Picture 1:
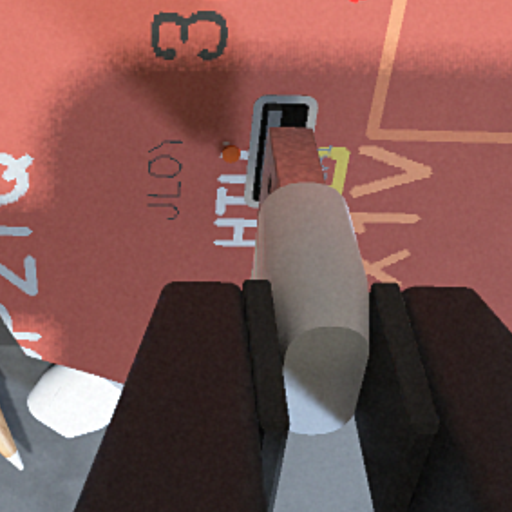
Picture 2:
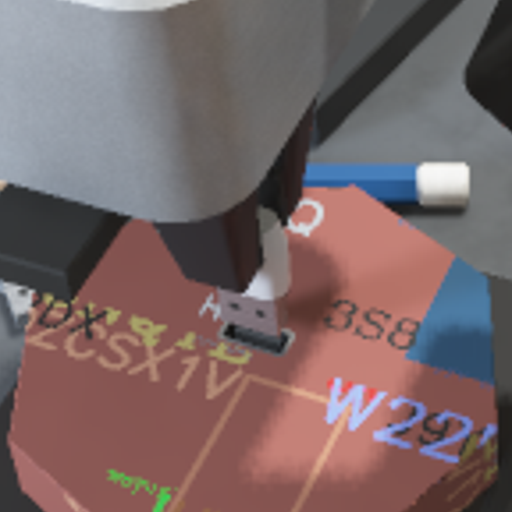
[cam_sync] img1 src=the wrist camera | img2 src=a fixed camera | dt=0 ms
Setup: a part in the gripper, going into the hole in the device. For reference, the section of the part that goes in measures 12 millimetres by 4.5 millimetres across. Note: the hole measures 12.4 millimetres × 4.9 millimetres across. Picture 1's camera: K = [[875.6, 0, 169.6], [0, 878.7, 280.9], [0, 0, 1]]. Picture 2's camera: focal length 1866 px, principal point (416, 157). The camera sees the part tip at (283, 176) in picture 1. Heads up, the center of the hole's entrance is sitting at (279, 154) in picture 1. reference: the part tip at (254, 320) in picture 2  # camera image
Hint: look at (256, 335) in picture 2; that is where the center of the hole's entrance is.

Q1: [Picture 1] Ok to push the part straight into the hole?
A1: Yes. It's lined up and straight, so push it straight in.

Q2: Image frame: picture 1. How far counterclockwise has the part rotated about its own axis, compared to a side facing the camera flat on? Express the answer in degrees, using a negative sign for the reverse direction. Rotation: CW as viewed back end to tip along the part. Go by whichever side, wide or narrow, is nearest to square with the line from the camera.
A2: -15
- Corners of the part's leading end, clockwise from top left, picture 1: (268, 125), (313, 126), (297, 223), (256, 222)
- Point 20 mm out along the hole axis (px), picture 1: (302, 273)
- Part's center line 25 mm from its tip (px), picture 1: (314, 346)
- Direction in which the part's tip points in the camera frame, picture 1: [0.00, -0.65, 0.76]
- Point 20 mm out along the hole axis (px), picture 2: (248, 266)
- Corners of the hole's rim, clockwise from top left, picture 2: (232, 317), (291, 335), (280, 353), (221, 335)
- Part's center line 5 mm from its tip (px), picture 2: (252, 303)
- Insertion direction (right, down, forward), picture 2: [0.01, 0.70, 0.71]
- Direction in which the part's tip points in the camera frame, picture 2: [0.01, 0.71, 0.71]
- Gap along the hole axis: 0.43 cm
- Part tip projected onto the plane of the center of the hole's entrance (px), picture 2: (256, 335)
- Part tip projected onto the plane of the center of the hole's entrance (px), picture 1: (279, 154)
